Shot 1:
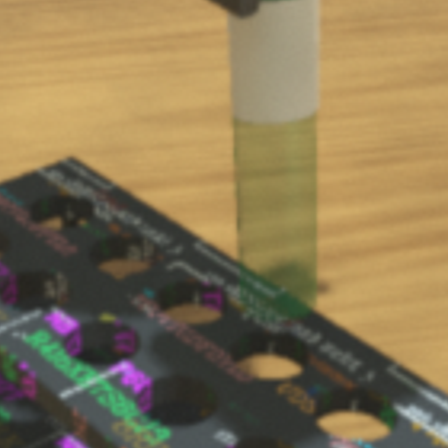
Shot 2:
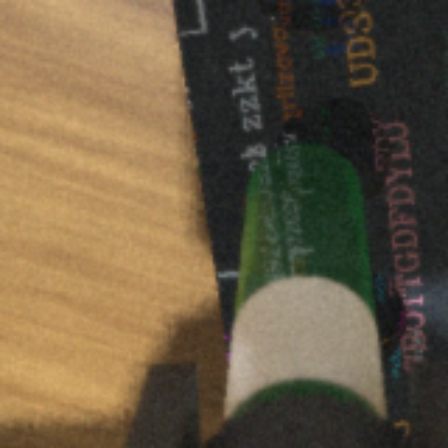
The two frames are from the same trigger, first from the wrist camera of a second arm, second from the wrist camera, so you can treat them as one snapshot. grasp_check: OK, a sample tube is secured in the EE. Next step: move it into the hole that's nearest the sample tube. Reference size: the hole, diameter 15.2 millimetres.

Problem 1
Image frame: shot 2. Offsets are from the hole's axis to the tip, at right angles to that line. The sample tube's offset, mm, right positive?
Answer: -3.7 mm
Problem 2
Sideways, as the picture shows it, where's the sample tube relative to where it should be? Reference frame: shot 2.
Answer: Too far left
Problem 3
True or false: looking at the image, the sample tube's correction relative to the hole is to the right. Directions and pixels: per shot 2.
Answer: True
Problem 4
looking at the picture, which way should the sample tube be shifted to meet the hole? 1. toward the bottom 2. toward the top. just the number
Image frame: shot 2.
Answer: 2
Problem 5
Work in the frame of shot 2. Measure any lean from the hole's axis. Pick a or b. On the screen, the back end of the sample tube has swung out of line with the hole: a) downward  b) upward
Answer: a
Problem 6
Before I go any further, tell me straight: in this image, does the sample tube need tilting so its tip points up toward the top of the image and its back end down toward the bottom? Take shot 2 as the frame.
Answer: No
